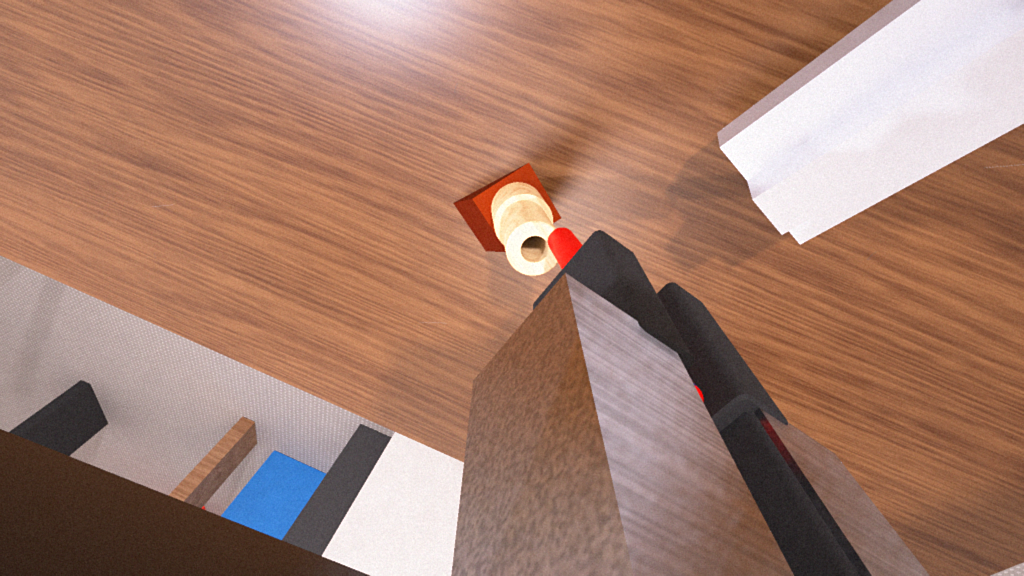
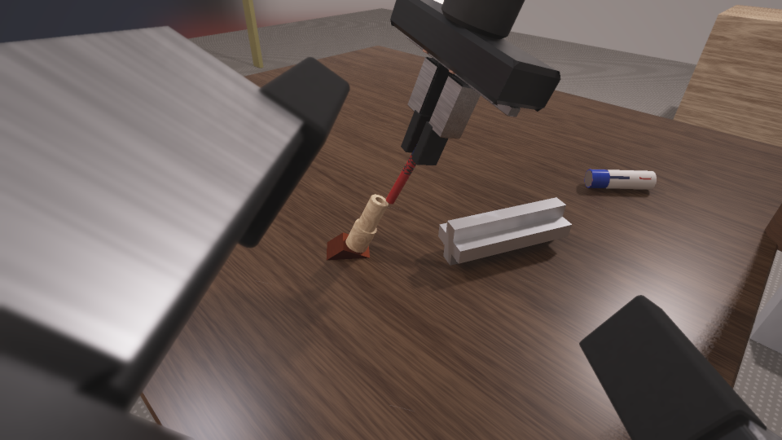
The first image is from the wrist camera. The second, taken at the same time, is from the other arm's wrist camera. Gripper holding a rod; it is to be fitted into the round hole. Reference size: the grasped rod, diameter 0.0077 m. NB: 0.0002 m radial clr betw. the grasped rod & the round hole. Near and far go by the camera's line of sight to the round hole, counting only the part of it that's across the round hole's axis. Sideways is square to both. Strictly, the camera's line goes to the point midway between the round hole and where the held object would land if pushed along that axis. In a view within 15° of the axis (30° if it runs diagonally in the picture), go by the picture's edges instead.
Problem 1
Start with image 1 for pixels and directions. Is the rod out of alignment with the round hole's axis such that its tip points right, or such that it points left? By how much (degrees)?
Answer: left, 1°
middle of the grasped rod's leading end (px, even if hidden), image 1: (560, 240)
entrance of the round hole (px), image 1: (534, 249)
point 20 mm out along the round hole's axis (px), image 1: (544, 273)
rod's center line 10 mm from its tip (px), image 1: (568, 250)
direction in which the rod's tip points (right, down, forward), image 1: [-0.10, -0.38, 0.92]
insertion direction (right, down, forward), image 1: [-0.08, -0.38, 0.92]
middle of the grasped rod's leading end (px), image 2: (389, 201)
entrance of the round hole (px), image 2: (380, 200)
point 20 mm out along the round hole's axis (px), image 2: (390, 181)
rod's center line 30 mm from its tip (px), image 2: (405, 173)
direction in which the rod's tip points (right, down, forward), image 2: [-0.45, 0.75, 0.50]
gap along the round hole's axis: 2 mm
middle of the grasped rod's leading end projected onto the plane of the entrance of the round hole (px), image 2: (388, 203)
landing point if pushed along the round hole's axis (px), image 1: (559, 237)
